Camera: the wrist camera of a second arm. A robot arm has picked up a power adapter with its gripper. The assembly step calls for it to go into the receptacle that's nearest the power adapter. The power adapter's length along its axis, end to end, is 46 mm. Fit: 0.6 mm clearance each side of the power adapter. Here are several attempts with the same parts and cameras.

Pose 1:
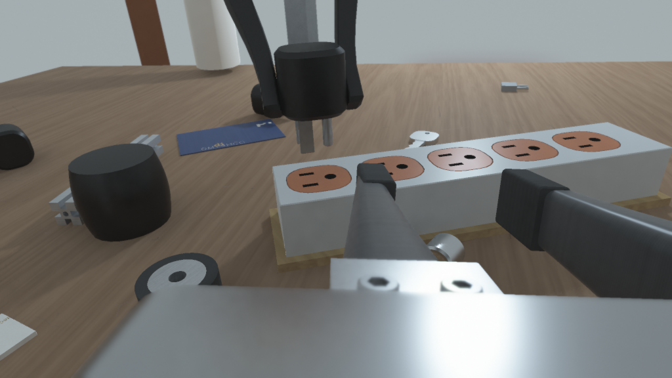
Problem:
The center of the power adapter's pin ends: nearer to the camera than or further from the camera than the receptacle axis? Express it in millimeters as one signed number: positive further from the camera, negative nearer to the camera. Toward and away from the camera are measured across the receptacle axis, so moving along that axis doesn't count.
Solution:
0
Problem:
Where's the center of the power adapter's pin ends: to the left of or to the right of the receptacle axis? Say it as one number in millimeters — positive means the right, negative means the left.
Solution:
0
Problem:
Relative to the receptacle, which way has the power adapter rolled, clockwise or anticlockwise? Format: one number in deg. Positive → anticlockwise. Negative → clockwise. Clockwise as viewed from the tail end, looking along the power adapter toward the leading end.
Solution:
0
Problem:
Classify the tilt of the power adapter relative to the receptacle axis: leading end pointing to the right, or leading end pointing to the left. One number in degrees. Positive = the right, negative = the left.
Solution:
0
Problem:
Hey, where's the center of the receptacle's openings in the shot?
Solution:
(318, 178)
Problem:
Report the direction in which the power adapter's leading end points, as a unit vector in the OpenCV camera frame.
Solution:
[0.05, 0.89, 0.46]

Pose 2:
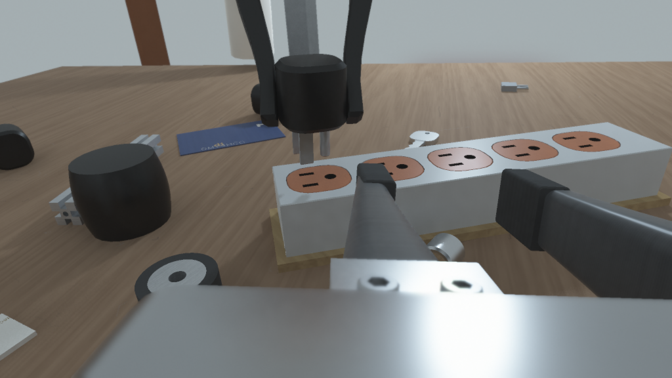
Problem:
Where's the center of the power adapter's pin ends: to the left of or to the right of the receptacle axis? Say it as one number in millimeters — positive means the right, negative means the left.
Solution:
-2
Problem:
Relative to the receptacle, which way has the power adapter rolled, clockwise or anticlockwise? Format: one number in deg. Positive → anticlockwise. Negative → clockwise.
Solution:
+7
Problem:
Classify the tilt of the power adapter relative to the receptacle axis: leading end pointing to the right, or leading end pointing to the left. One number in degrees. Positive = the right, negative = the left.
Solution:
-3
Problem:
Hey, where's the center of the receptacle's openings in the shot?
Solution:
(318, 178)
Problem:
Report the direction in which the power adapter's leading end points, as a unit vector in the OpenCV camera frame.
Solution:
[0.00, 0.88, 0.48]

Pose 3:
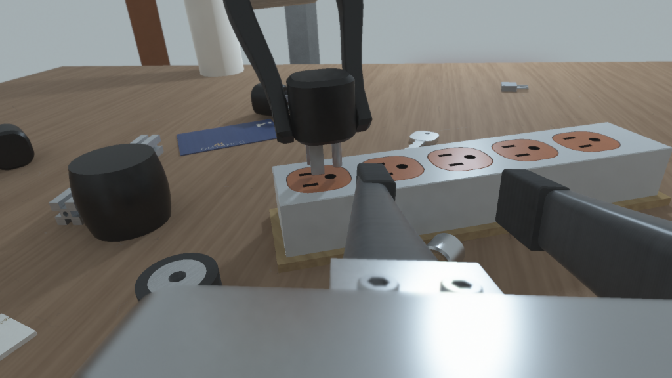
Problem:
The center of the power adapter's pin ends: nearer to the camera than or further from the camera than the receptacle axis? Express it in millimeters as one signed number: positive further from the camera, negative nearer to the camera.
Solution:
+2
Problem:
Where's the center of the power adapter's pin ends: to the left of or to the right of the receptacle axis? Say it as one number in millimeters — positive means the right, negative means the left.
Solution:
+4
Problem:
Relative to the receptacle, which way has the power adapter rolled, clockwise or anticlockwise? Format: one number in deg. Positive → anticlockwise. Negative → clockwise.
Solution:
0
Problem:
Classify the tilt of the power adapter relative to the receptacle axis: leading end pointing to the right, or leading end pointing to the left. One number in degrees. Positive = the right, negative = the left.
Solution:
0
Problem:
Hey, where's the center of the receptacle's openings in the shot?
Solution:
(318, 178)
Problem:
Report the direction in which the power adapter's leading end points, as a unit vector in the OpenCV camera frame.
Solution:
[0.05, 0.89, 0.46]

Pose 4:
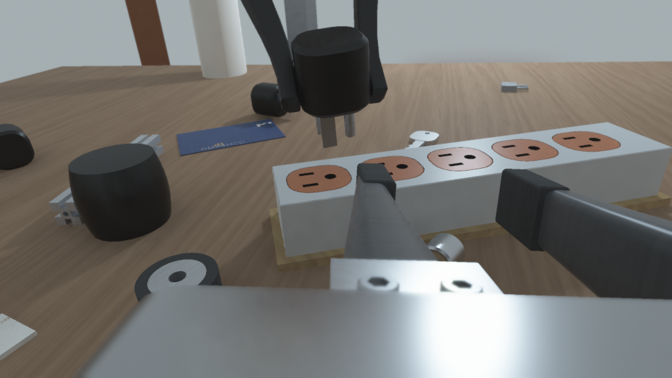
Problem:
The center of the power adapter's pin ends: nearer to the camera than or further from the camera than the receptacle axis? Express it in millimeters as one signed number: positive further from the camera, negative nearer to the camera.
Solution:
-6
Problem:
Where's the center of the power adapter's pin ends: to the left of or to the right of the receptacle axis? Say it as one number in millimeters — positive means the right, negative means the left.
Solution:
+10
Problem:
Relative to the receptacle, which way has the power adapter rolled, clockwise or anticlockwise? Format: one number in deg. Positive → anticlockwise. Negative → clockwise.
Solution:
0
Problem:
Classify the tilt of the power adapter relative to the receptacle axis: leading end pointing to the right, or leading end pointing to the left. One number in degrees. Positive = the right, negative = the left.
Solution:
+2
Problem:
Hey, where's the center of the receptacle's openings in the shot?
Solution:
(318, 178)
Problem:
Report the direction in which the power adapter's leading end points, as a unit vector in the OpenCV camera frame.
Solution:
[0.09, 0.80, 0.60]

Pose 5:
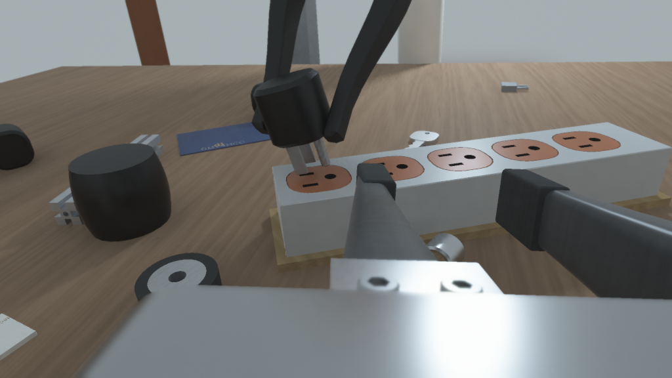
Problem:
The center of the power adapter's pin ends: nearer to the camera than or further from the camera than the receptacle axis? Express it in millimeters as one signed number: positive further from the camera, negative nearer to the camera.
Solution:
+6
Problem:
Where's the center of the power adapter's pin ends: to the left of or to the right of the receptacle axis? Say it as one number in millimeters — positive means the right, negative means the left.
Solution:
-1
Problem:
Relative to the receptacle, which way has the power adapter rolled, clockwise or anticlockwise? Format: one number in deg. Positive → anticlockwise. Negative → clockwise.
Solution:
-29
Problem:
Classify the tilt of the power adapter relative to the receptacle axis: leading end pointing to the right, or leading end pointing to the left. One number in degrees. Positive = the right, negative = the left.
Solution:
+14
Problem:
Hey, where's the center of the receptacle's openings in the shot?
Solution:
(318, 178)
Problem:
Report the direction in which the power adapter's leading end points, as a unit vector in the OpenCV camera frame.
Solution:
[0.30, 0.86, 0.42]

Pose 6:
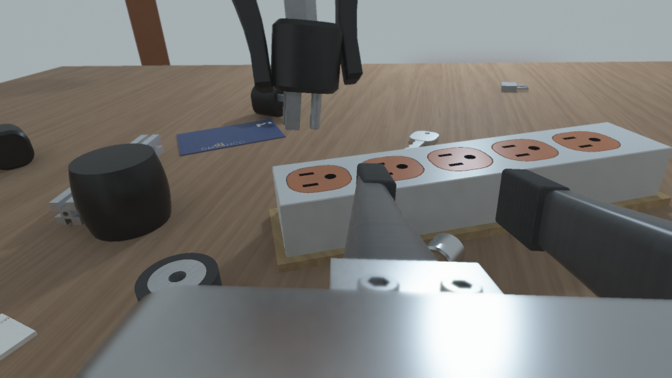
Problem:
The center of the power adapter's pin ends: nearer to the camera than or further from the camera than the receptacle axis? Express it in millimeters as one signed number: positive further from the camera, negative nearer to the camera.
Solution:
-2
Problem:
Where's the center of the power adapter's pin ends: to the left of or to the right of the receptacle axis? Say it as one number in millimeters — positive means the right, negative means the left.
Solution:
-6
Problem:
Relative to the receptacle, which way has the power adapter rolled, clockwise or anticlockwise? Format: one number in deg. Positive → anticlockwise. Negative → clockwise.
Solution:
0
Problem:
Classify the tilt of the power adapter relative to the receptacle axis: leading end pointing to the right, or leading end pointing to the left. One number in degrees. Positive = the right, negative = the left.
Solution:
-8
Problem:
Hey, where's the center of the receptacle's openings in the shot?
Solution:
(318, 178)
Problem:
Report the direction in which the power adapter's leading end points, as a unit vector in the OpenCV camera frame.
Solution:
[-0.08, 0.95, 0.30]

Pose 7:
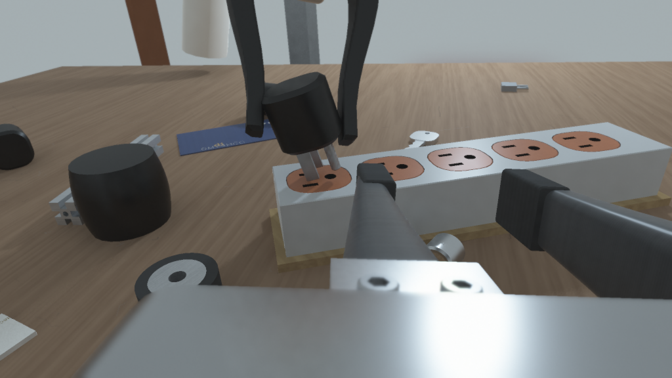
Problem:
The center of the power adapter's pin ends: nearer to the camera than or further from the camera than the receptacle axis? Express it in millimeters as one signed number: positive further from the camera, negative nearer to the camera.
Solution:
+2
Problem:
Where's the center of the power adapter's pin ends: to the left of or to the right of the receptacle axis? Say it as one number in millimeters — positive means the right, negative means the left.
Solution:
+4
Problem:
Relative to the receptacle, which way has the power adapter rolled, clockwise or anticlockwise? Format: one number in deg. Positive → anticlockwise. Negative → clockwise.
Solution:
-20
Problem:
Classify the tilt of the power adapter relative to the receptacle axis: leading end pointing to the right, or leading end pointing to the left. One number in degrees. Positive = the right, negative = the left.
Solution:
+16
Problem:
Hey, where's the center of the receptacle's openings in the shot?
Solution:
(318, 178)
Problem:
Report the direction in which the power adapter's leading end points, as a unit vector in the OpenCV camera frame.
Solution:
[0.32, 0.83, 0.45]

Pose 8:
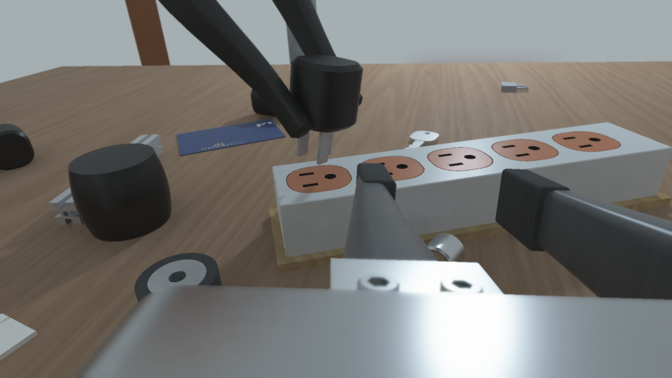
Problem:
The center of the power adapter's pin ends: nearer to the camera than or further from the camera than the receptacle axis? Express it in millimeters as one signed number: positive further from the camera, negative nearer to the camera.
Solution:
+2
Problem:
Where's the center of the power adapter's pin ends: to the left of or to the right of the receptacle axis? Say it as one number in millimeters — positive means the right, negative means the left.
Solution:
+1
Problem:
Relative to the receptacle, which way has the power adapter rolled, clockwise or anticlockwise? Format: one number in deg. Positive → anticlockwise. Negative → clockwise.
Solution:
+39
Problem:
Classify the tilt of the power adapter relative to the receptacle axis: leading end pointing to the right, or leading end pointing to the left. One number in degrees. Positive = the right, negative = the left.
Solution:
-9
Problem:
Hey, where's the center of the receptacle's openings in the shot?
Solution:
(318, 178)
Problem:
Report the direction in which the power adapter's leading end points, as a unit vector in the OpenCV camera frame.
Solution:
[-0.10, 0.90, 0.43]
